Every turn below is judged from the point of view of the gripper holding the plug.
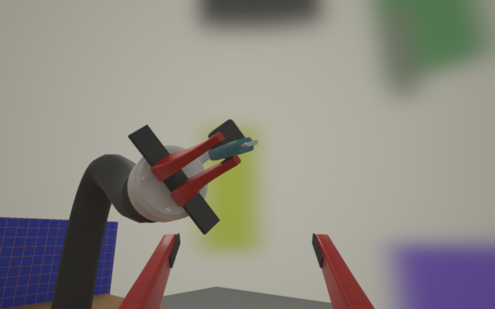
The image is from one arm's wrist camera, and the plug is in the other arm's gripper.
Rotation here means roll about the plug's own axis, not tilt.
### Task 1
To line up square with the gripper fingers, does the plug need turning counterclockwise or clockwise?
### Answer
clockwise
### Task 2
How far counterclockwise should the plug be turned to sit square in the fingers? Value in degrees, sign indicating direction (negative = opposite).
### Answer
-19
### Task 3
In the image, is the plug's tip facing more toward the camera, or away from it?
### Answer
toward
